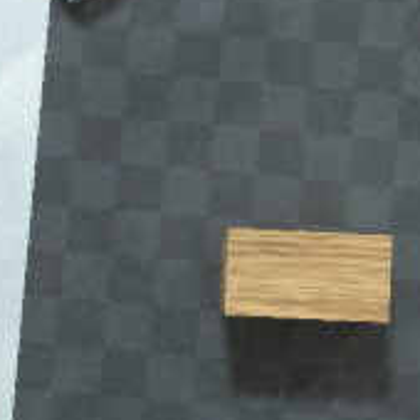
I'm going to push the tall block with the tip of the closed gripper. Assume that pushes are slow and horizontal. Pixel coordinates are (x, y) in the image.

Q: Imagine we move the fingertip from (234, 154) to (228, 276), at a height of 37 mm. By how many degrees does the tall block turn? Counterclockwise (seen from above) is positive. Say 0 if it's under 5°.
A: 47

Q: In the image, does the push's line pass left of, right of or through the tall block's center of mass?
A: Left of it

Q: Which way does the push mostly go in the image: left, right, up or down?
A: down
